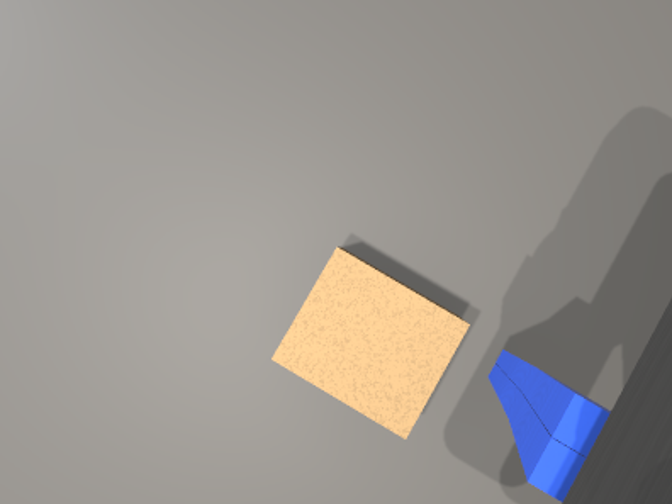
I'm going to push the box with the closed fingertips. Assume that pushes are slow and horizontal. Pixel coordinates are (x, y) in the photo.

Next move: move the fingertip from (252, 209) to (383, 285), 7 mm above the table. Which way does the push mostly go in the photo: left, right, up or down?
right

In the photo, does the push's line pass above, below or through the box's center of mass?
Above it

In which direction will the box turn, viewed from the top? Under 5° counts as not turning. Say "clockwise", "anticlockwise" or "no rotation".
clockwise
